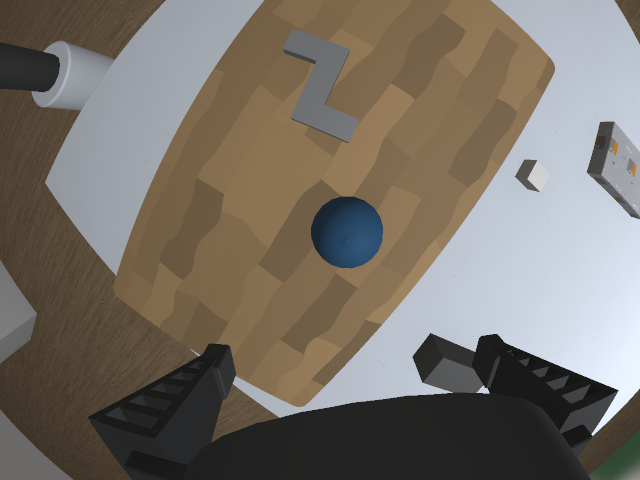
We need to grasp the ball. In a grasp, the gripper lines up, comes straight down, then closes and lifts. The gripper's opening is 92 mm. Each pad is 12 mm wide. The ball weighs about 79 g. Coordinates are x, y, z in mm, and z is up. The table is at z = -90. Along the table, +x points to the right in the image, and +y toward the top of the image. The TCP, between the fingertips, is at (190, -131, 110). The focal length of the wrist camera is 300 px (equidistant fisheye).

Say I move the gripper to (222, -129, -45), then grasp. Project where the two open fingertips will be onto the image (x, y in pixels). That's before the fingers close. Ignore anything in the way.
(324, 241) and (430, 239)

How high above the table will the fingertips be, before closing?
45 mm

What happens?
A finger hits the ball on the way in.

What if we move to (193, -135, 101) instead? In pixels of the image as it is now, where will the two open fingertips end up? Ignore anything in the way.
(249, 353) and (471, 344)

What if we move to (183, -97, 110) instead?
(203, 276) and (479, 270)

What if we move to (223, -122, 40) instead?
(324, 270) and (476, 265)

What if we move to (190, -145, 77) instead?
(256, 340) and (443, 335)

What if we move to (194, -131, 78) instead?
(260, 318) and (455, 312)

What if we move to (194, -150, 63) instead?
(269, 333) and (439, 328)

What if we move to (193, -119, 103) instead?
(244, 323) and (482, 315)
